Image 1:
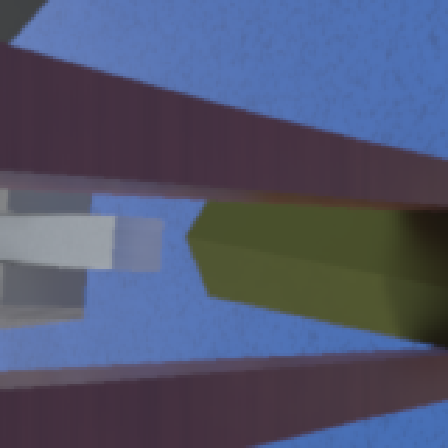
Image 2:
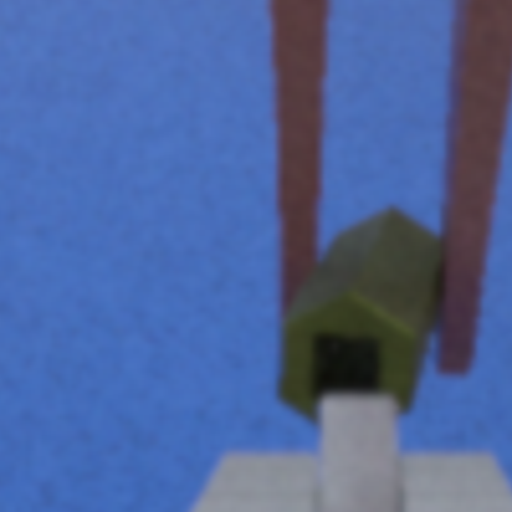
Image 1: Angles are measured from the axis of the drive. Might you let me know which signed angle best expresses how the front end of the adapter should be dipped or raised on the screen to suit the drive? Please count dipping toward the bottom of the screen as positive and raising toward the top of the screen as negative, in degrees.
+6°

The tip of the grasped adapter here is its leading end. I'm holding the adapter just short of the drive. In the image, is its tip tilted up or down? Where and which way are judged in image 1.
Up

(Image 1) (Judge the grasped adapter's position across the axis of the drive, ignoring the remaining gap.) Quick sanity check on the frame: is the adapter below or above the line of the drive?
Above

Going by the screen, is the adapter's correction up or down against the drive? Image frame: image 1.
The correction is down on the screen.

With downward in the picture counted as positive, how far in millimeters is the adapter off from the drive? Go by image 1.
-1.2 mm

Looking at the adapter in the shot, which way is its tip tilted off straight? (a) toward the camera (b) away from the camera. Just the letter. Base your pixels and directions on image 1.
a

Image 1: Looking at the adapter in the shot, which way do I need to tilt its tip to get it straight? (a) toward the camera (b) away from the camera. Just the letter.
b

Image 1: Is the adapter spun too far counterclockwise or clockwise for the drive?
Counterclockwise

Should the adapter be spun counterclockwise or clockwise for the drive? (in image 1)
Clockwise
